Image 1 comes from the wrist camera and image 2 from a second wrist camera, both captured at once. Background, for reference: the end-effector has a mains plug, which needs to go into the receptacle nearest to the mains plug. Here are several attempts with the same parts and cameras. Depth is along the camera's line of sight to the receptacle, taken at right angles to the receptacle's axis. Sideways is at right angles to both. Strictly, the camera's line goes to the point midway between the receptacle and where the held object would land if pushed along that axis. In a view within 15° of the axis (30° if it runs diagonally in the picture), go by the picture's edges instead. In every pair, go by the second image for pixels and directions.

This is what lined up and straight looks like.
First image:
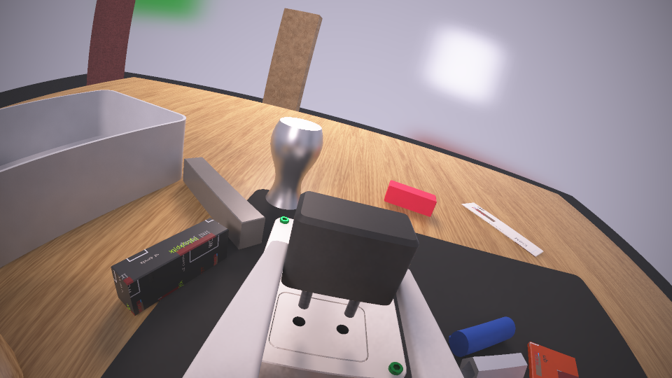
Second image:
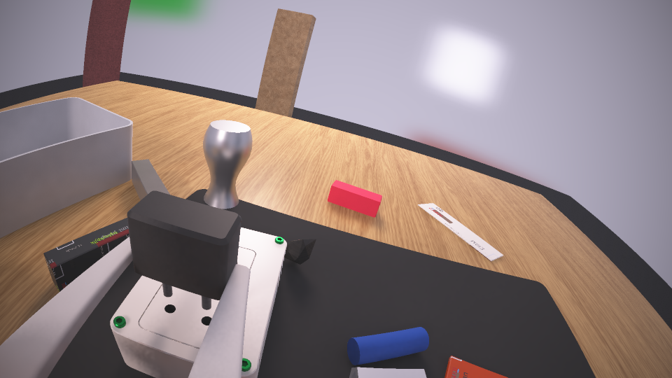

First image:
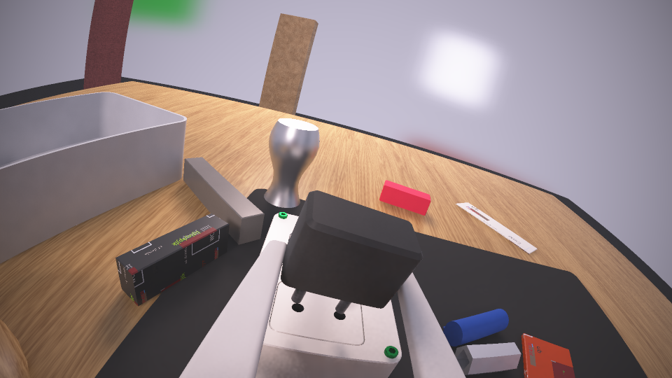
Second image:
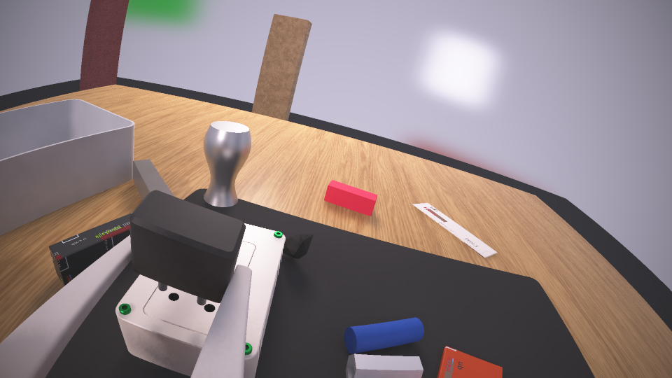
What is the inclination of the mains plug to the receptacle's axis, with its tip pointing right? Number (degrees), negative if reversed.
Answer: -5
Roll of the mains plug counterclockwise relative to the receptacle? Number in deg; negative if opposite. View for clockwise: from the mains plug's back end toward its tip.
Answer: 3
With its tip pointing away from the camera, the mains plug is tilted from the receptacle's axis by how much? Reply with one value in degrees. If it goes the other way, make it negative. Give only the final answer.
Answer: 9
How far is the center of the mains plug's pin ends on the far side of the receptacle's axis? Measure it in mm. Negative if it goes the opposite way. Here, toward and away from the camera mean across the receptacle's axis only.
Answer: -4.3
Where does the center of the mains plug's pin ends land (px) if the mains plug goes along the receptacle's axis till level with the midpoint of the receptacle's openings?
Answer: (182, 309)
